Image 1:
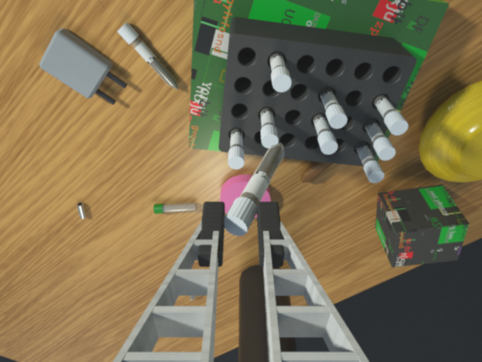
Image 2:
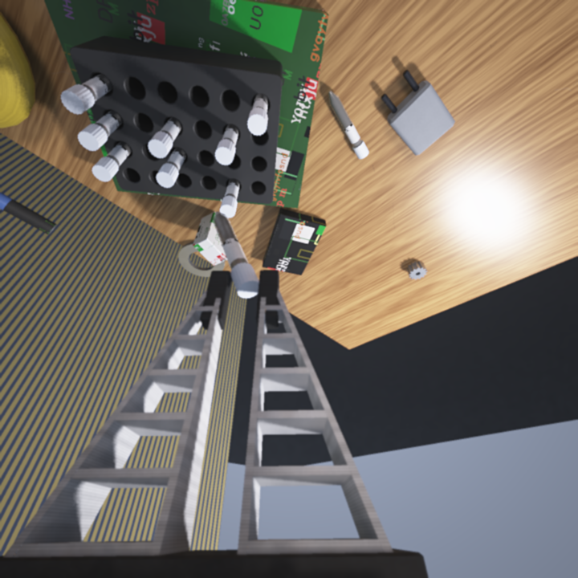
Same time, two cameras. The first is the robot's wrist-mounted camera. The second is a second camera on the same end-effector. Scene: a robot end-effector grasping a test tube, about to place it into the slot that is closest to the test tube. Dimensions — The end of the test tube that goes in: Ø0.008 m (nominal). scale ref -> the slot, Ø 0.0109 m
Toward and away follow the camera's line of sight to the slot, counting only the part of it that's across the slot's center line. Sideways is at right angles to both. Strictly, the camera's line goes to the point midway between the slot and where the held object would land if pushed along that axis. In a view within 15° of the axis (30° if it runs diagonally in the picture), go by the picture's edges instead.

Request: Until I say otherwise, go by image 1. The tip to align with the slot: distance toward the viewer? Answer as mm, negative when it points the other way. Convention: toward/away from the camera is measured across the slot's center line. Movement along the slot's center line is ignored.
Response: +1.0

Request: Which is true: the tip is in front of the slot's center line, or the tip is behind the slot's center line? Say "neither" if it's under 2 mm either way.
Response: neither

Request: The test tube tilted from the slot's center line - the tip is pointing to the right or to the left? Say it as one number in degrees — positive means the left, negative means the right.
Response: -21
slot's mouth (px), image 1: (271, 89)
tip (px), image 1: (280, 144)
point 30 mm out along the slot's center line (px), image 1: (275, 111)
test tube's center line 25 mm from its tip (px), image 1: (264, 173)
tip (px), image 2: (217, 212)
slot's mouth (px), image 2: (232, 161)
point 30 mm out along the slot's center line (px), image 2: (226, 183)
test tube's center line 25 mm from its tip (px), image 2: (228, 240)
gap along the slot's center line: 63.4 mm
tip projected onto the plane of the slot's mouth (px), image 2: (232, 160)
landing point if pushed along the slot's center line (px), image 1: (271, 90)

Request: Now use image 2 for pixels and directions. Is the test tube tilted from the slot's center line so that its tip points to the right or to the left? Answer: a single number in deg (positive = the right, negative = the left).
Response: -20

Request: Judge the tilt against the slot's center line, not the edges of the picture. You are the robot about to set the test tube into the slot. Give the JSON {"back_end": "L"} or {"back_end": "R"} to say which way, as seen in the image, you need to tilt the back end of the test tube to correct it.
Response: {"back_end": "L"}
